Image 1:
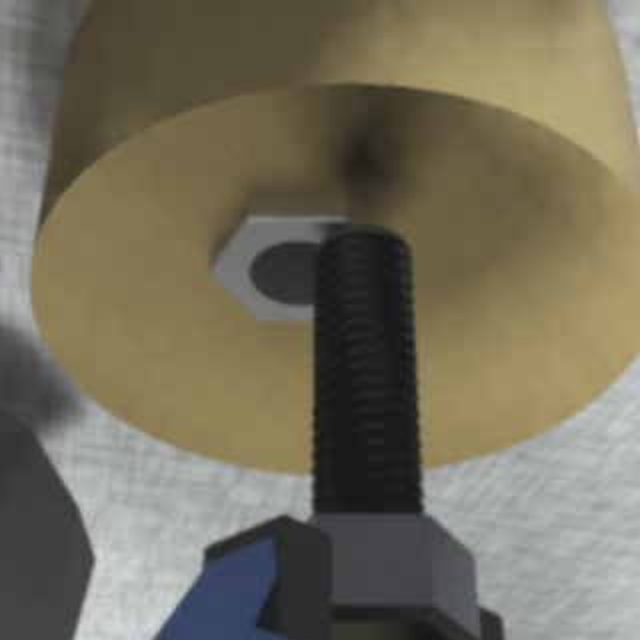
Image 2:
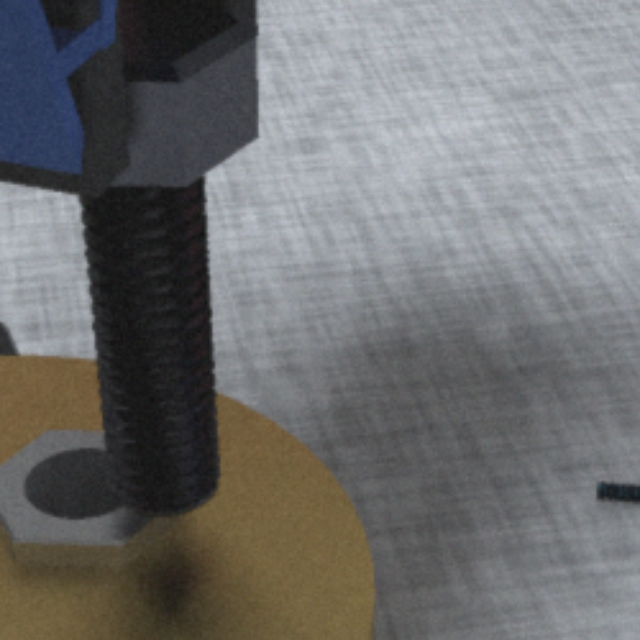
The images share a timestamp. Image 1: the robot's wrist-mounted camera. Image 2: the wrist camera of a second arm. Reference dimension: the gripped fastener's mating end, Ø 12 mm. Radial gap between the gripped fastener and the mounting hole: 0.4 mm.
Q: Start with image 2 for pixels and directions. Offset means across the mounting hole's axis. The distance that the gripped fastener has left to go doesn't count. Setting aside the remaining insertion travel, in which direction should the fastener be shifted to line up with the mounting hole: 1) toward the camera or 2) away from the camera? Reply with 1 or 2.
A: 2
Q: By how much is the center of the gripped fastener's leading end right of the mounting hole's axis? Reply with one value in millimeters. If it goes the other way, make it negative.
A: 9
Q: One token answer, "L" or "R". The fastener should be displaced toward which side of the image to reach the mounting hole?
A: L
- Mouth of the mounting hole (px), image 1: (299, 274)
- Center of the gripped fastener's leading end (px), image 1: (362, 256)
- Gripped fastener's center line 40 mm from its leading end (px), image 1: (368, 564)
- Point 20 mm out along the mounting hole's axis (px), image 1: (297, 409)
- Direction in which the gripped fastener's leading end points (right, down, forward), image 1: [0.00, -0.88, 0.47]
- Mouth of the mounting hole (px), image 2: (82, 482)
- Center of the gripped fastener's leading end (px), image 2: (164, 485)
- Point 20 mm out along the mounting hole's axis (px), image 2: (63, 322)
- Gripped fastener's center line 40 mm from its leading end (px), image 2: (137, 124)
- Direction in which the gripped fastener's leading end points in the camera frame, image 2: [0.03, 0.74, 0.68]
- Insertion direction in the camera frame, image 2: [0.03, 0.74, 0.68]
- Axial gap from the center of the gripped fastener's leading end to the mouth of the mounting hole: 3 mm
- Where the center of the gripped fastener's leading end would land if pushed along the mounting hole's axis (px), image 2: (166, 504)
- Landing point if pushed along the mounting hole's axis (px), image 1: (362, 239)
